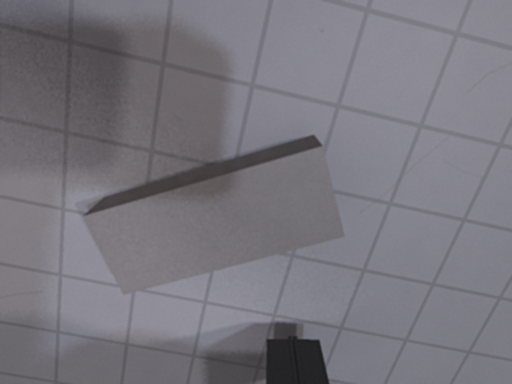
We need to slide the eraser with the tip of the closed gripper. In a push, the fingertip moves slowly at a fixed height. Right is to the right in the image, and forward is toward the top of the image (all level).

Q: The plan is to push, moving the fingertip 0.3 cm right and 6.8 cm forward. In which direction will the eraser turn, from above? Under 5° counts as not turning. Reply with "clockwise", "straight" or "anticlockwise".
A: anticlockwise

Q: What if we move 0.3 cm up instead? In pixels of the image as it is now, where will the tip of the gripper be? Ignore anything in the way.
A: (292, 372)
